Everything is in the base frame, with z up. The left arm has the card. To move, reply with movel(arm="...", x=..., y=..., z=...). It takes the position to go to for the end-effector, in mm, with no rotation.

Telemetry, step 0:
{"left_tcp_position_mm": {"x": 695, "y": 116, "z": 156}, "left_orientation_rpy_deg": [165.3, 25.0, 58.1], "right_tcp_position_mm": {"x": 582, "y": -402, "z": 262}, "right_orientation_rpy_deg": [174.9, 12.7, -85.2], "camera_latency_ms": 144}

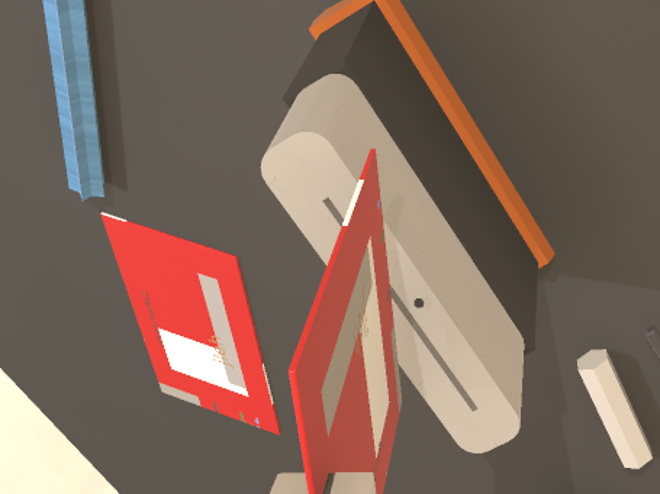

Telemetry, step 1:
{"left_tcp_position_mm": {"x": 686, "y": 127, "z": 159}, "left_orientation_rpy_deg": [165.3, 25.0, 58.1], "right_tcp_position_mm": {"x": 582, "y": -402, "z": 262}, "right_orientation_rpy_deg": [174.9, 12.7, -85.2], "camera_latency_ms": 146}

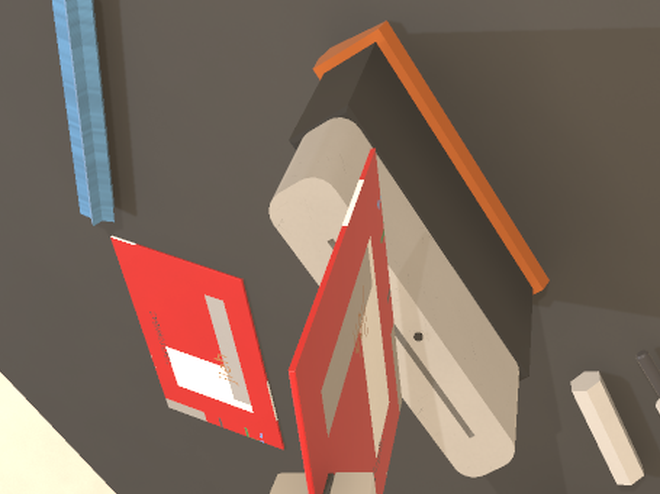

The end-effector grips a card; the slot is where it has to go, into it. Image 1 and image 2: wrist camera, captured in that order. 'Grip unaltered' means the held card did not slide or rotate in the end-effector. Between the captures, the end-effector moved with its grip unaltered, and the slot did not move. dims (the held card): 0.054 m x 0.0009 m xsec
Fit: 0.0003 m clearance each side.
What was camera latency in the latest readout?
146 ms
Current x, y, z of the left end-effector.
{"x": 686, "y": 127, "z": 159}
